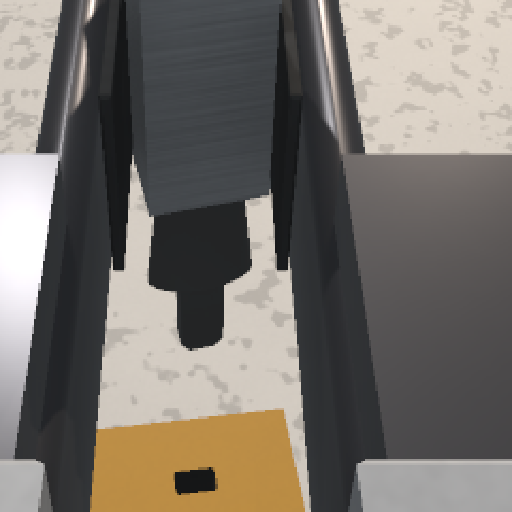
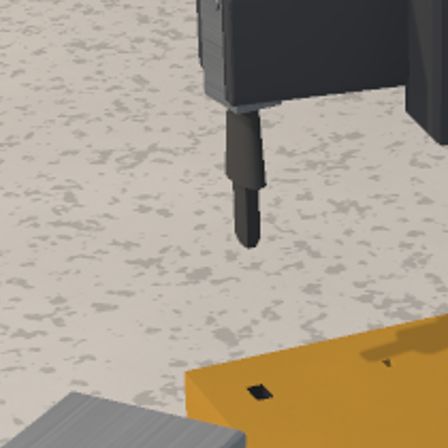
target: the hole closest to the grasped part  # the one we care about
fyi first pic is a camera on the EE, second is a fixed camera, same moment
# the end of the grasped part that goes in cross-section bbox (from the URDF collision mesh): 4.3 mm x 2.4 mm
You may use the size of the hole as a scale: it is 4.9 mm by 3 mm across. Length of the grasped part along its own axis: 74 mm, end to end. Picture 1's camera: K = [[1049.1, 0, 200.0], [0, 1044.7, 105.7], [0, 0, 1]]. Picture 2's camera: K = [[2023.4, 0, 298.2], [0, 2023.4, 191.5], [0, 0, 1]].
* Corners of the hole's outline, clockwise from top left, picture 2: (245, 387), (262, 383), (274, 397), (257, 401)
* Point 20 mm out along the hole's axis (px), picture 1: (194, 381)
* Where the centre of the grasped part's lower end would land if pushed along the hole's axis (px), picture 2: (253, 391)

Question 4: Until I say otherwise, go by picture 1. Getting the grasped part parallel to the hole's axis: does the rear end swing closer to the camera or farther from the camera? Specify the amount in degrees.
0.0°

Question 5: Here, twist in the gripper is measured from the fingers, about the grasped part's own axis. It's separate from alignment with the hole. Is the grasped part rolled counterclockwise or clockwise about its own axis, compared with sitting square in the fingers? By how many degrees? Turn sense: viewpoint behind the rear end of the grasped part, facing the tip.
Counterclockwise, 13.6°

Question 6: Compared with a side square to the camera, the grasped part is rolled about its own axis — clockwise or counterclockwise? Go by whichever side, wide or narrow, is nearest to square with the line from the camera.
Counterclockwise
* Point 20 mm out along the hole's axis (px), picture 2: (255, 278)
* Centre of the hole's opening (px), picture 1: (195, 480)
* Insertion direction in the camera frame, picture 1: [0.00, 0.76, 0.65]
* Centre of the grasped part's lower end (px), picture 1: (200, 342)

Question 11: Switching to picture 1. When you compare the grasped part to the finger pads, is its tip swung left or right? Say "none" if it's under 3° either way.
none
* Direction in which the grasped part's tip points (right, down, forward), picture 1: [0.00, 0.76, 0.65]
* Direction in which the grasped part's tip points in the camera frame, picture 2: [0.02, 0.92, 0.39]
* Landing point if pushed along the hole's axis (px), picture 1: (200, 473)
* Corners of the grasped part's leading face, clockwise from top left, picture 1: (185, 339), (211, 334), (214, 345), (188, 350)
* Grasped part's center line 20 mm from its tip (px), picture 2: (243, 124)
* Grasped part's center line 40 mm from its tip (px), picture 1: (200, 28)

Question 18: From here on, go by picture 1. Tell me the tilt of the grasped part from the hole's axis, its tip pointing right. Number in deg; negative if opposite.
0.0

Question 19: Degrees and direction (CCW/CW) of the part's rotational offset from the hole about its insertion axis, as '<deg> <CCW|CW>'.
6.3 CCW
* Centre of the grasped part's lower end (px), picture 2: (247, 245)

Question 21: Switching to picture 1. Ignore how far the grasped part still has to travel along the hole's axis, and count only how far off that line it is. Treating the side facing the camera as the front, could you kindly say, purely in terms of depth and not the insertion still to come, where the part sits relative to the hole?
Behind it

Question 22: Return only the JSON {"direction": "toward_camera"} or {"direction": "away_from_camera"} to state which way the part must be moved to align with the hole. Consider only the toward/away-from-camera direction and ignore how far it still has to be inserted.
{"direction": "toward_camera"}
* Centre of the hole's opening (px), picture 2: (259, 392)

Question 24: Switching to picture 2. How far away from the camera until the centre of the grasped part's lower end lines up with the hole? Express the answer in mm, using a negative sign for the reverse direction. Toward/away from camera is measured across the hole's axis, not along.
0
